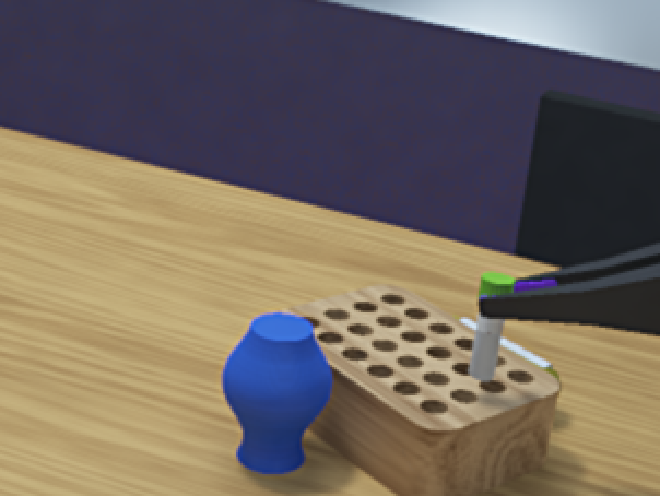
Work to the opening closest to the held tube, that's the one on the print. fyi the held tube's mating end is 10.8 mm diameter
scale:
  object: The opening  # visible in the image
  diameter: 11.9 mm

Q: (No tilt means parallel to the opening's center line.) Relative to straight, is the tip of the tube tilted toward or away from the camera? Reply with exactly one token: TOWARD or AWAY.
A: TOWARD
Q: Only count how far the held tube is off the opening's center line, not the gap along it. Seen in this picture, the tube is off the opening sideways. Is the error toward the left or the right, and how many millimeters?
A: Toward the right, 6 mm
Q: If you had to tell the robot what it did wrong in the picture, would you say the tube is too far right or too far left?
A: I'd say it's too far right.
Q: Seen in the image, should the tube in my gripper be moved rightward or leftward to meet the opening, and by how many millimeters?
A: Leftward, 6 mm
